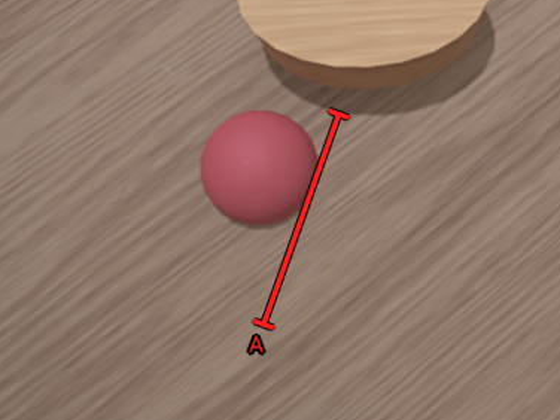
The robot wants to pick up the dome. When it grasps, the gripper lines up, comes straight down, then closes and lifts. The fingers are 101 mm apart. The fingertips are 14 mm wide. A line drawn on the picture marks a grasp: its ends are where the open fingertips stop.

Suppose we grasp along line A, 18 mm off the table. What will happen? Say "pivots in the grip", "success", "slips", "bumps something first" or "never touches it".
never touches it
